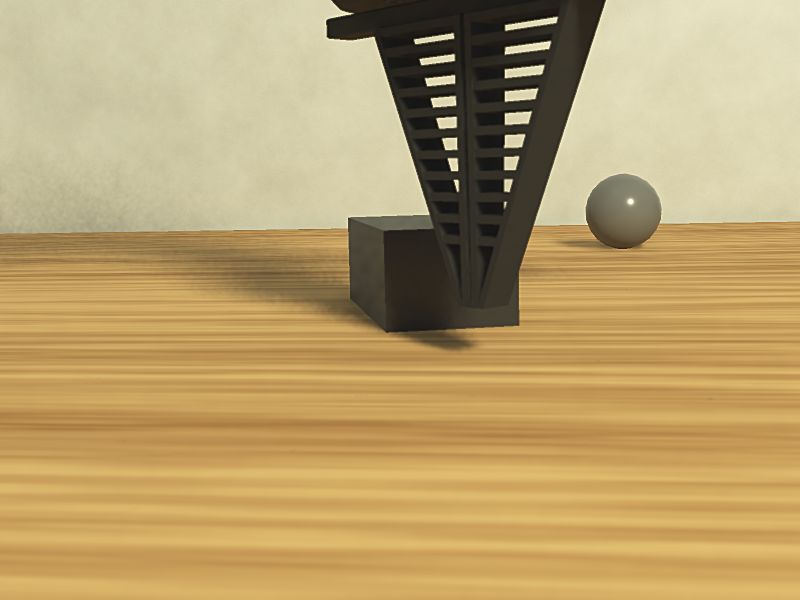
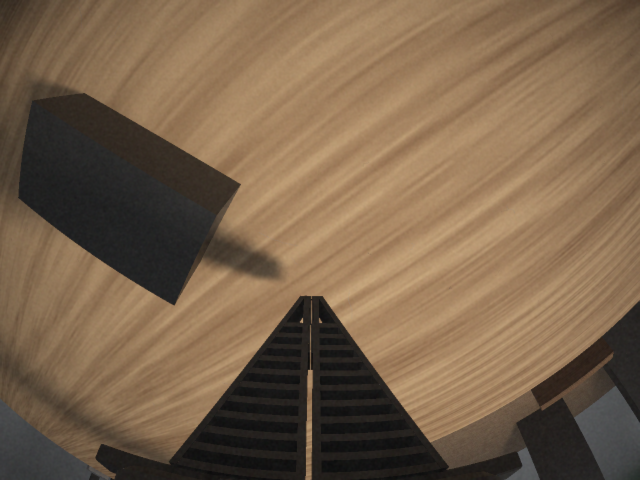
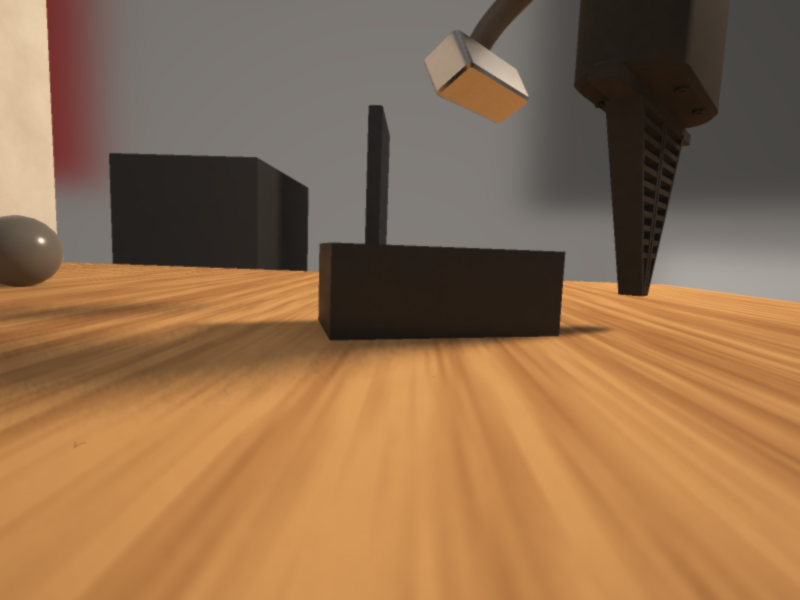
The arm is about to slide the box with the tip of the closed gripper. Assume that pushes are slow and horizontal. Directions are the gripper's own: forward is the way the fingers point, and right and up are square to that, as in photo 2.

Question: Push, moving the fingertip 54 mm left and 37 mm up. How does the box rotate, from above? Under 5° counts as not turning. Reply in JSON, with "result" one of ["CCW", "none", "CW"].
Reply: {"result": "none"}

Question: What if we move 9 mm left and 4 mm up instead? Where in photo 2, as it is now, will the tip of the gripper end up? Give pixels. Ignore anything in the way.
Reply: [290, 296]
